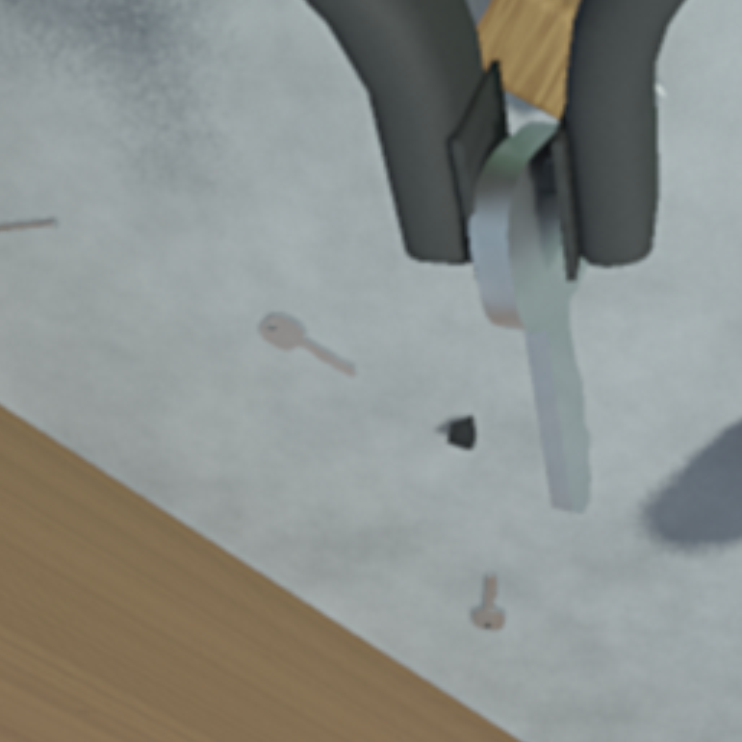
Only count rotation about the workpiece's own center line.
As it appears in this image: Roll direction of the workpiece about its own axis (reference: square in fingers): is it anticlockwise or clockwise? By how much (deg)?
Clockwise, 15°
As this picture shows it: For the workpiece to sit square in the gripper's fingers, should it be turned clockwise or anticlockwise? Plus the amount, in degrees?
Anticlockwise, 15°
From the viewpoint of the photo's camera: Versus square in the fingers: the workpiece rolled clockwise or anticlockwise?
Clockwise
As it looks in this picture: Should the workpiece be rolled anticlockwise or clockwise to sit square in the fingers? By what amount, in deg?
Anticlockwise, 15°
